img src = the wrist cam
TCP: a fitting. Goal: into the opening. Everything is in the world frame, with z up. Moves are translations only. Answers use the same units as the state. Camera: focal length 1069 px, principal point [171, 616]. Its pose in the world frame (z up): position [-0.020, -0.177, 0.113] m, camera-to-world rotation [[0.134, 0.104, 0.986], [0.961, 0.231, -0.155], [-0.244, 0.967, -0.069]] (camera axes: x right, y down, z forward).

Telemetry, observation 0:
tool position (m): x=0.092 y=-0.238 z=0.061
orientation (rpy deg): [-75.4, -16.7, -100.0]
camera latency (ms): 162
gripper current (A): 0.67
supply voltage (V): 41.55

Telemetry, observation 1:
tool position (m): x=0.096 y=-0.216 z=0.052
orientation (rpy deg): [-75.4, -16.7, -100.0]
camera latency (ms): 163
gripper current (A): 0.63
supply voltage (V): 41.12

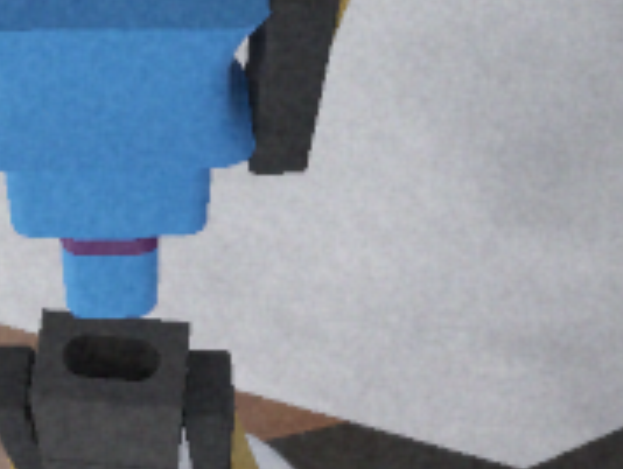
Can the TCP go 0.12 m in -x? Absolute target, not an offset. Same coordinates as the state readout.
x=-0.024 y=-0.216 z=0.052
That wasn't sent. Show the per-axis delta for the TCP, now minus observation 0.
x=0.004 y=0.022 z=-0.009
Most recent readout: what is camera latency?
163 ms
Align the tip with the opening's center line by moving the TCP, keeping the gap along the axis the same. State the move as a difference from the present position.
x=0.000 y=0.000 z=0.001
